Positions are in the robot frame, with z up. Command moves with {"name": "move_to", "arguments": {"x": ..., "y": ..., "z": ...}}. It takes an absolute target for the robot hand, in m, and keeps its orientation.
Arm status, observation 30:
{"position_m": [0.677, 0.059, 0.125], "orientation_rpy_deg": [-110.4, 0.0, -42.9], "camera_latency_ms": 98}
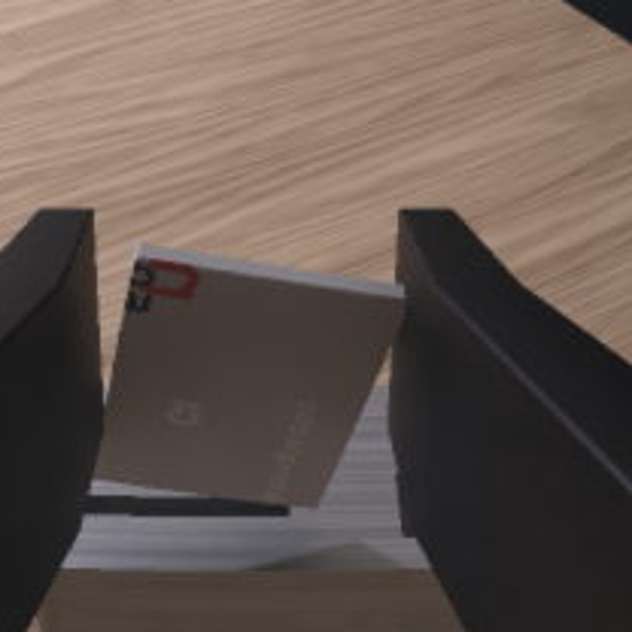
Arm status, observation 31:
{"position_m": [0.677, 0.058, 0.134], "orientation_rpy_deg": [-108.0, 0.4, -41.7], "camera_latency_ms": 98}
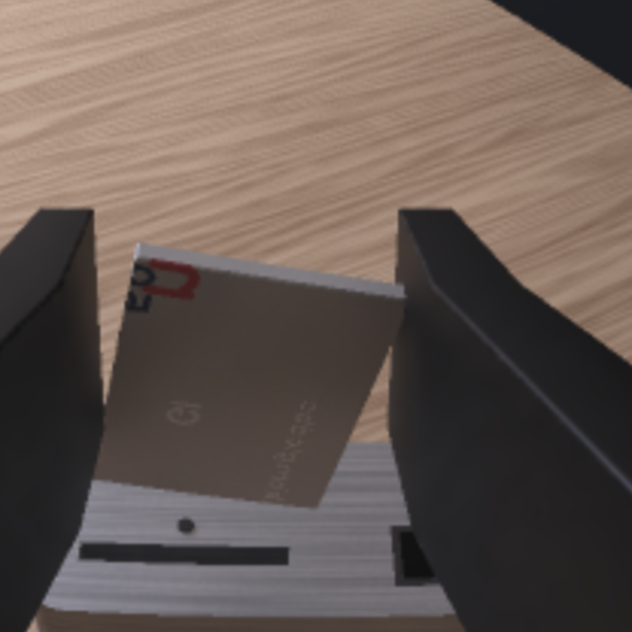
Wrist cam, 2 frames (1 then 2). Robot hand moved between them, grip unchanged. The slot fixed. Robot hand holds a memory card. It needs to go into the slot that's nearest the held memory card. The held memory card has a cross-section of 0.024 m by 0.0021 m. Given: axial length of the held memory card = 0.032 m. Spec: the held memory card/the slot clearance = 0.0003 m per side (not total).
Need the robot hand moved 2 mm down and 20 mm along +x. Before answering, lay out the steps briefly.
Now at [0.677, 0.058, 0.134]
Move by [0.020, 0.000, -0.002]
x: 0.677 + 0.020 = 0.697
y: 0.058 + 0.000 = 0.058
z: 0.134 - 0.002 = 0.132
So: {"name": "move_to", "arguments": {"x": 0.697, "y": 0.058, "z": 0.132}}
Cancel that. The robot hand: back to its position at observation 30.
{"name": "move_to", "arguments": {"x": 0.677, "y": 0.059, "z": 0.125}}
